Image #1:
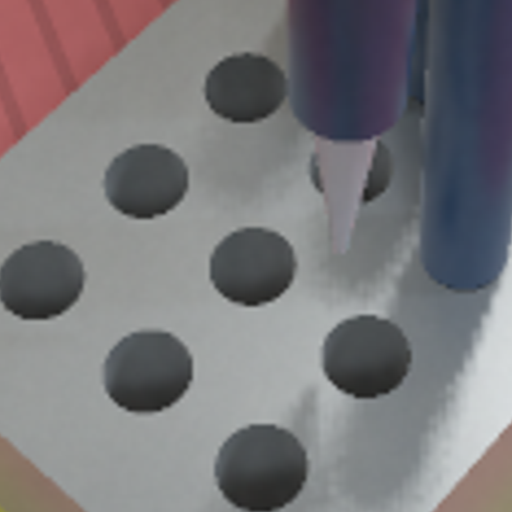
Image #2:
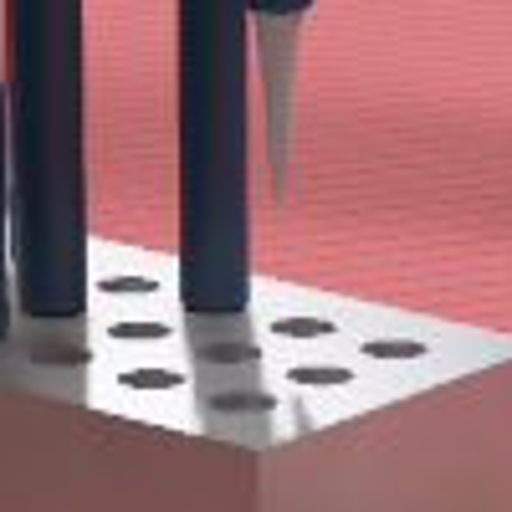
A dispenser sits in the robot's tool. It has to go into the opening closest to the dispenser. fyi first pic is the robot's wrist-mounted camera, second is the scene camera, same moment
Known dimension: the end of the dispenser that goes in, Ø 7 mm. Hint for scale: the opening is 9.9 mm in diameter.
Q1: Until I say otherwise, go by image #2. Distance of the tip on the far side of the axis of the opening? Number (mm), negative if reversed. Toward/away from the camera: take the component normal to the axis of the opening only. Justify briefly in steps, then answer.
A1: Image #2: tip at (279, 205), opening at (303, 327)
Image #1: tip at (340, 248), opening at (365, 356)
Let g be the gap along the axis, d the offset away from image #2's camera, and s the offset to the right in image #2
s ≈ -3.5 mm
In image #2 it looks 17.7 mm out along the axis: 0.96 g + 0.28 d = 17.7
In image #1 it looks -2.4 mm across the axis (right is positive): 1.0 d - 0.04 s = -2.4
Solving: g = 19.2 mm, d = -2.5 mm
Final answer: -2.5

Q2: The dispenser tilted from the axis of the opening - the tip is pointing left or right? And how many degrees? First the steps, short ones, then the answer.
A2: Tip at (279, 205)
20 mm back along its center line: (278, 68)
If it were straight, that would be at (278, 70)
The difference has a component of 0.8 px left
At about 7.0 px/mm, that's 0.8 / 7.0 = 0.1 mm
Its upper end leans asin(0.1 / 20) = 0° that way
Final answer: 0°

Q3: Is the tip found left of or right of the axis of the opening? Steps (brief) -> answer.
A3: Tip at (279, 205), opening at (303, 327)
Gap along the axis ≈ 19.2 mm
Pushed straight in, it lands at (279, 332)
Its miss has a component of 23.8 px left
Scale that way ≈ 6.84 px/mm
Offset = 23.8 / 6.84 = 3.5 mm
Final answer: Left

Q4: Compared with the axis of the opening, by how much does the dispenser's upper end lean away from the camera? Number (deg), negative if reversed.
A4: 2
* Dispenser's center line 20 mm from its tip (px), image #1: (344, 147)
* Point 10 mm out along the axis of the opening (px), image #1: (365, 318)
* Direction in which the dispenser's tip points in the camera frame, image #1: [-0.04, 0.49, 0.87]
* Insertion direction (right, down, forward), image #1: [0.00, 0.49, 0.87]
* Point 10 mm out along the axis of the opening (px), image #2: (303, 261)
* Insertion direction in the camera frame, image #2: [-0.03, 0.94, 0.35]
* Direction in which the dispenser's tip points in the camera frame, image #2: [-0.02, 0.95, 0.31]
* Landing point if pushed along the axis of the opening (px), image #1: (343, 326)

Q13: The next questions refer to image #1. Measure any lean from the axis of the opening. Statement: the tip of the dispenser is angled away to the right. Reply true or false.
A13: false

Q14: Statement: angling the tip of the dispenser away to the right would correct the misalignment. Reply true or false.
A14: true
